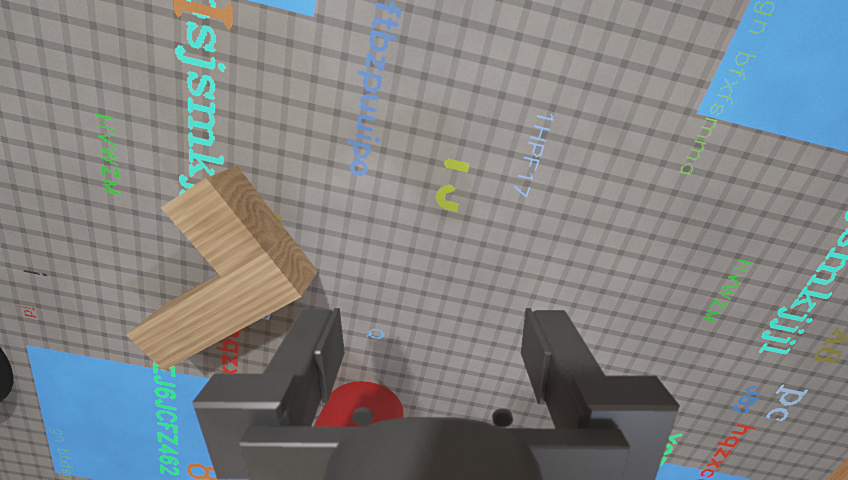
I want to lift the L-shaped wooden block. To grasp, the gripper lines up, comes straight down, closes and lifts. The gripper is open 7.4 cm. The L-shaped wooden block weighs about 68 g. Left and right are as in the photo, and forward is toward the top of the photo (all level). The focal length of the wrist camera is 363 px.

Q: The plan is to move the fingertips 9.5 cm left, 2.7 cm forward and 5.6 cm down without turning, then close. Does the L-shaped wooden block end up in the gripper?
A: Yes

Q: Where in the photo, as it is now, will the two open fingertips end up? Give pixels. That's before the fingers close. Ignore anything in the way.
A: (184, 222) and (322, 221)

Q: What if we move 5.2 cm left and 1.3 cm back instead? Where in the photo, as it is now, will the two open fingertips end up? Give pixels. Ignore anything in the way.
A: (224, 354) and (396, 355)

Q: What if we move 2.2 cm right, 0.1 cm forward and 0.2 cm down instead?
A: (395, 327) and (575, 327)

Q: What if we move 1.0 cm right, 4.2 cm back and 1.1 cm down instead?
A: (376, 389) and (530, 390)

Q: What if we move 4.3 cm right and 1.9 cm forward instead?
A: (447, 290) and (638, 290)
